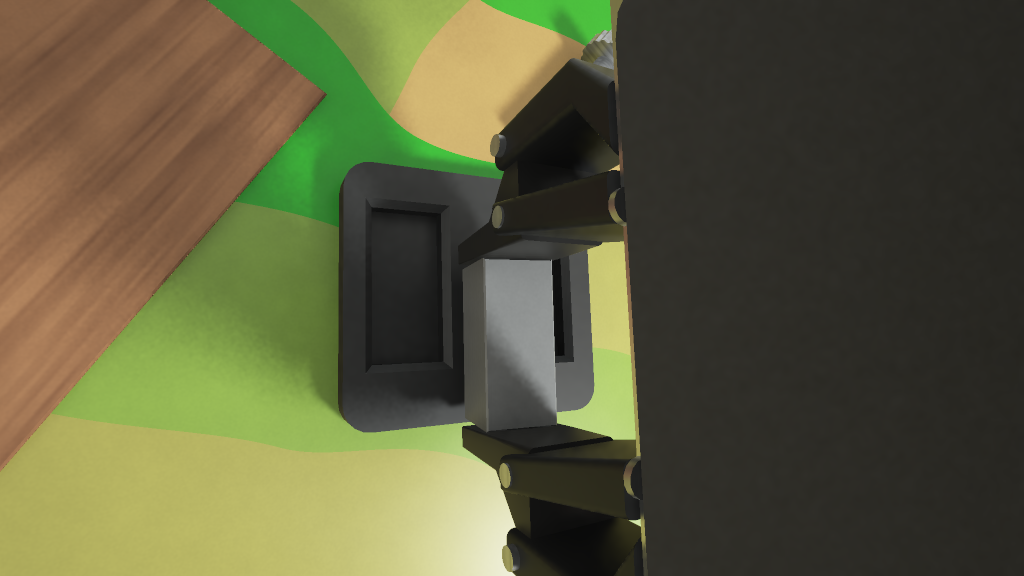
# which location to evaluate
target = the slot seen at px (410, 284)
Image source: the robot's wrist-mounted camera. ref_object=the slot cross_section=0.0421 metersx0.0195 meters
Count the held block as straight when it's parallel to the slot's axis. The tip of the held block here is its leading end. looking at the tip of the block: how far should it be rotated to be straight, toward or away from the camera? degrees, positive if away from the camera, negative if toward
-8.4°
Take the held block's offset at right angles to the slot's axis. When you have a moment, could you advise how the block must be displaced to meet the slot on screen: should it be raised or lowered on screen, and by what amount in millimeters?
Raised, 19.7 mm
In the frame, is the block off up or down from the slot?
down
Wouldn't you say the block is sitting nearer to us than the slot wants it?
No
